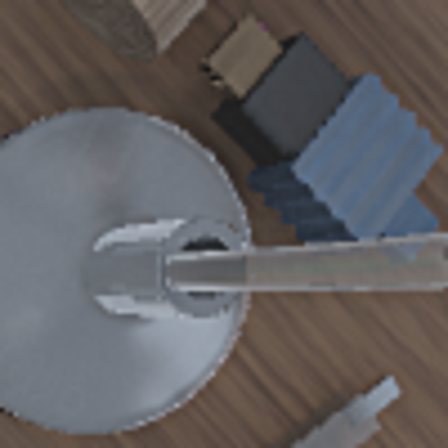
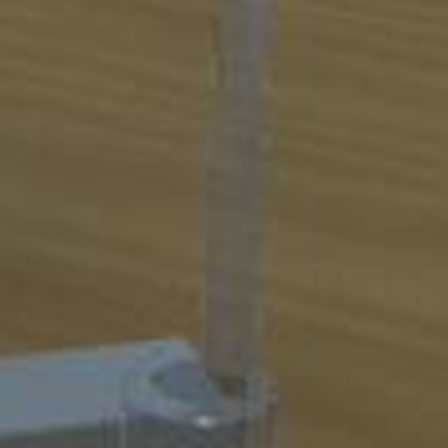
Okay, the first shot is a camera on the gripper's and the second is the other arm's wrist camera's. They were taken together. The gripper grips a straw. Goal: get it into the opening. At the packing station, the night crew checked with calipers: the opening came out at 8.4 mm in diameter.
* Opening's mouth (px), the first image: [204, 267]
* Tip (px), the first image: [182, 271]
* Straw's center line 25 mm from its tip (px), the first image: [266, 269]
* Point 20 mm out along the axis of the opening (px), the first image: [268, 263]
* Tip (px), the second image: [230, 361]
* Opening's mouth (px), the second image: [199, 381]
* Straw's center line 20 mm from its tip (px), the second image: [237, 153]
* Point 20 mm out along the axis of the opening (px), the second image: [210, 170]
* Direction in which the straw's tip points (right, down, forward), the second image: [-0.02, 0.97, 0.26]
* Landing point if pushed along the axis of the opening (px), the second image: [229, 370]
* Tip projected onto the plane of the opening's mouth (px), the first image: [179, 271]
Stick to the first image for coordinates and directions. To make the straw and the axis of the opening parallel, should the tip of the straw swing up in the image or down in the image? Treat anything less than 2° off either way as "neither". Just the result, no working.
neither
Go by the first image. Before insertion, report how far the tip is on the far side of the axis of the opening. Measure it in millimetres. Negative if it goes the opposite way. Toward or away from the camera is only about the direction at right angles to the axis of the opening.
-3.6
